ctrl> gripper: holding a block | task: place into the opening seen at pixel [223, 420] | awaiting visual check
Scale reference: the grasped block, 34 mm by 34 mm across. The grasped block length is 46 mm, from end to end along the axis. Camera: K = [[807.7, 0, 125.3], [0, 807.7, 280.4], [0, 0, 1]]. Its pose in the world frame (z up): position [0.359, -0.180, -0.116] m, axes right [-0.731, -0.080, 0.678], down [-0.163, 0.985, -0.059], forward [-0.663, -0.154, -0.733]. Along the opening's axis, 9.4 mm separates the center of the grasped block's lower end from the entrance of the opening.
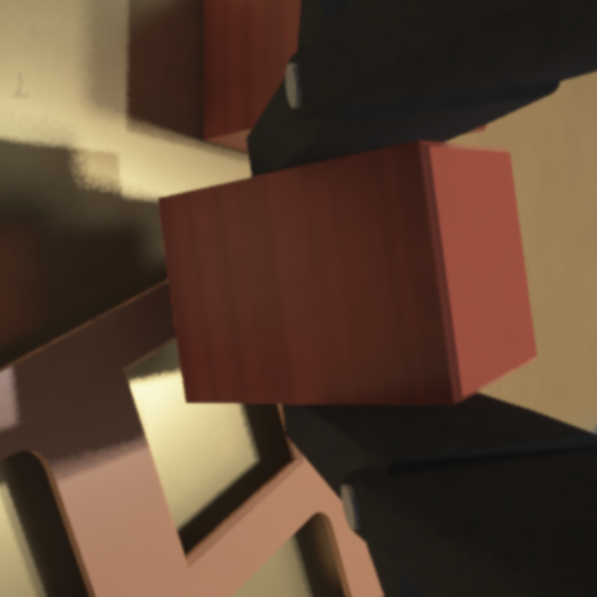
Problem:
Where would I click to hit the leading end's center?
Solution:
(227, 290)
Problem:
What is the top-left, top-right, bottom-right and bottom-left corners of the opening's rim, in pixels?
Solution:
(129, 371), (253, 294), (299, 459), (189, 560)
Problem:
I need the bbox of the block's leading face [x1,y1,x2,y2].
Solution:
[158, 200, 285, 396]
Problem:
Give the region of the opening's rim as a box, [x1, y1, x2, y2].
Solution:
[129, 294, 299, 560]
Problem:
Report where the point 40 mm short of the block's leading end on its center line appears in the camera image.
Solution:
(449, 266)
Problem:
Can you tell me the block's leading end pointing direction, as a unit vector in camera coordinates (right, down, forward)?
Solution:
[-0.73, 0.10, 0.68]
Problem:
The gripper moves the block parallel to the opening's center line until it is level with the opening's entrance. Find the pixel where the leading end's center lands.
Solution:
(188, 292)
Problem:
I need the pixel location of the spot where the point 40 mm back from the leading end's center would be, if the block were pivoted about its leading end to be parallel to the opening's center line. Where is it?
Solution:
(441, 276)
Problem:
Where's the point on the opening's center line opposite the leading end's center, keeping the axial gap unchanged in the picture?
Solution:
(262, 423)
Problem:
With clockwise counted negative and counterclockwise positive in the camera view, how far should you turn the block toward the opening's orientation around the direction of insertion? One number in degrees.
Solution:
+14°
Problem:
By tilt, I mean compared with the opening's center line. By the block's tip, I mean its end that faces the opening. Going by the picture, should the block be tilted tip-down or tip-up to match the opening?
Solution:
tip-up
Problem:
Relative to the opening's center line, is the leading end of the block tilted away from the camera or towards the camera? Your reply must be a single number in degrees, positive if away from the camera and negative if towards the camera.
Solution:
-4
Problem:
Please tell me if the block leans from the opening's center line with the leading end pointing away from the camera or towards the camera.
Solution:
towards
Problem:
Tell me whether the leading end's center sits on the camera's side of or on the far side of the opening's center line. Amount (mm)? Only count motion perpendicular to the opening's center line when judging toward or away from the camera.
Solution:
camera's side, 10.1 mm
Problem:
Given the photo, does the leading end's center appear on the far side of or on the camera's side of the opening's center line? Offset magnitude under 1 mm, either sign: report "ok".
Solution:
camera's side
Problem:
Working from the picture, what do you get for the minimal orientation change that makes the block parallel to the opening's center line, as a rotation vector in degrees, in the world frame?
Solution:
[-3, 4, 0]
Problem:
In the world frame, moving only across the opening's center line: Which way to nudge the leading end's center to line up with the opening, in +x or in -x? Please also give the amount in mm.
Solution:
-x, 12.3 mm
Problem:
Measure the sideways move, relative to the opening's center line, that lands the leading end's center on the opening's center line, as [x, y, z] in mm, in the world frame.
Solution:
[-12.3, 23.2, 0.0]
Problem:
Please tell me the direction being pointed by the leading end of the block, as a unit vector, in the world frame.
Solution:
[0.07, 0.05, -1.00]
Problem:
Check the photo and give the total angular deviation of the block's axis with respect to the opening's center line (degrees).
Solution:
5°
